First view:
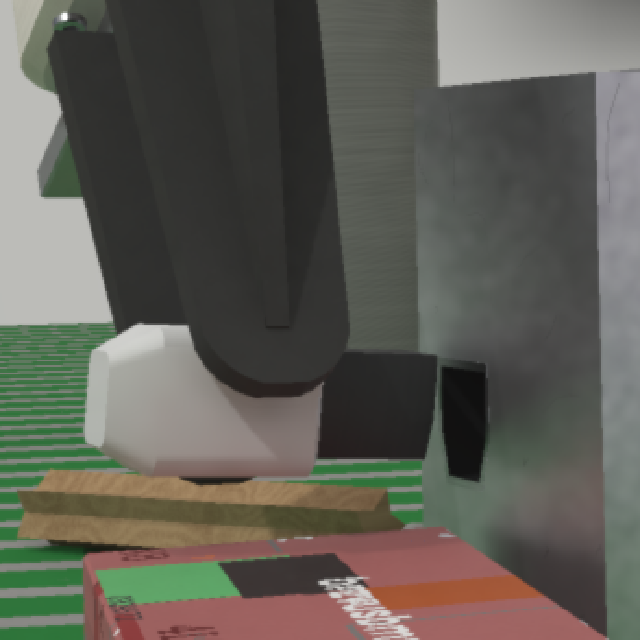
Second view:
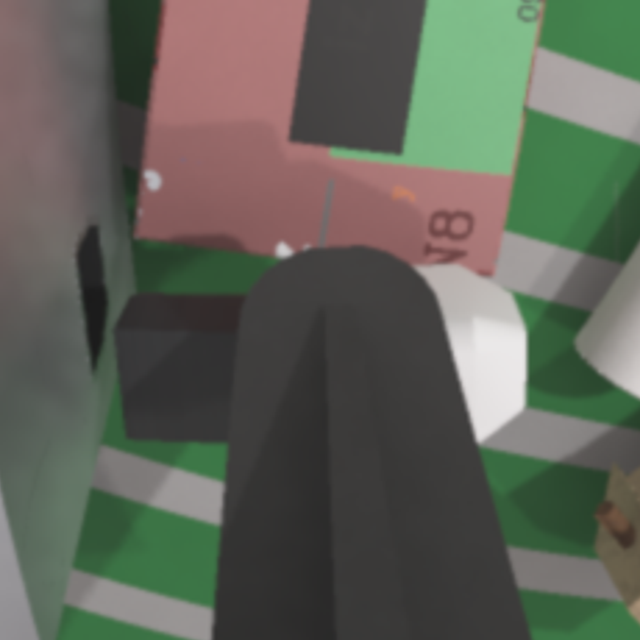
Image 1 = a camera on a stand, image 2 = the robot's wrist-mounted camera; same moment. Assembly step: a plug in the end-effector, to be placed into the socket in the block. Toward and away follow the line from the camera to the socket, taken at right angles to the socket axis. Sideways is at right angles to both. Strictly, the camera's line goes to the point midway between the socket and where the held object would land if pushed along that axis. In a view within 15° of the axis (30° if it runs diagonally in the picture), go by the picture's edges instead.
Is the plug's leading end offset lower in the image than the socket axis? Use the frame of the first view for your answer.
No

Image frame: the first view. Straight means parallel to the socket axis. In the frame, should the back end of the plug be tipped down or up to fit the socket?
down

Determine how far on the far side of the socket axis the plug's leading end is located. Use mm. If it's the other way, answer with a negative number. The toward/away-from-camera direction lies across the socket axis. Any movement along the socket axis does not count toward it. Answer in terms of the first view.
7

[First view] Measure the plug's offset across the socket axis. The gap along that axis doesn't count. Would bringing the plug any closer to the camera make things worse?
No

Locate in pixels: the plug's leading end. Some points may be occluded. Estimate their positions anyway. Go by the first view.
(416, 404)

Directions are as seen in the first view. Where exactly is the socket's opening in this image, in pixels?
(463, 424)

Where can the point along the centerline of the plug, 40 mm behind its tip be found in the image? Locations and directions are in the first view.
(126, 398)

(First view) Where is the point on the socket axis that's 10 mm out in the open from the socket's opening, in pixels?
(394, 429)

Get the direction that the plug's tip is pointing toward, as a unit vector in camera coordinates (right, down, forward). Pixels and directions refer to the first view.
[0.85, 0.08, 0.52]

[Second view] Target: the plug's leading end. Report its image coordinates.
(131, 355)

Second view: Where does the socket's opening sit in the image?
(94, 289)

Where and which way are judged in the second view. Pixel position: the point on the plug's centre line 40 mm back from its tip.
(483, 352)

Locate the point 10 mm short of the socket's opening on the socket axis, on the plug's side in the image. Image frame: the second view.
(180, 287)

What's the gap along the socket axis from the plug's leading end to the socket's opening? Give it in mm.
4 mm

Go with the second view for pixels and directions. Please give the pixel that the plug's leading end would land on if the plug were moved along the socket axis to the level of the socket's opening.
(99, 356)

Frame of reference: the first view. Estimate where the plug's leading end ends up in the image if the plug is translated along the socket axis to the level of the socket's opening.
(441, 402)
